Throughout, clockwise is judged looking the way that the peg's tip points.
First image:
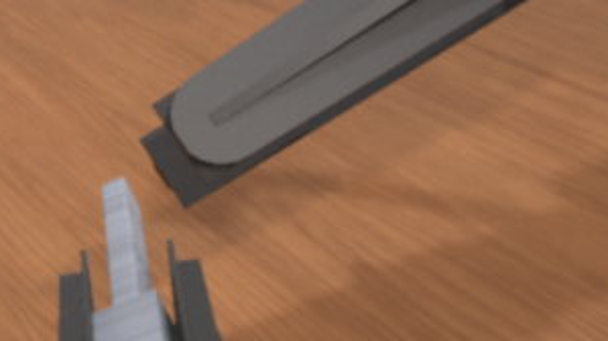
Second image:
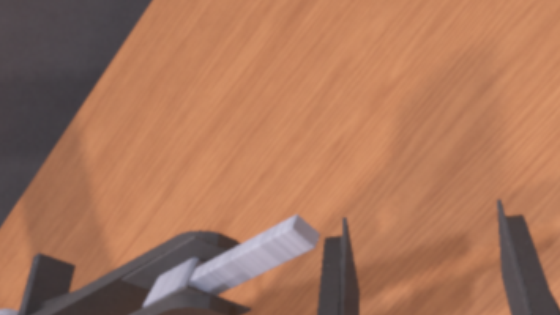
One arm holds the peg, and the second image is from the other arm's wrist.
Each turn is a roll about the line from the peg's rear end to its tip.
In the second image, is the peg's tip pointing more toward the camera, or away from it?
toward
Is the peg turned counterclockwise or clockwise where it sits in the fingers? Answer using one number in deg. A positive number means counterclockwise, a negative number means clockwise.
18
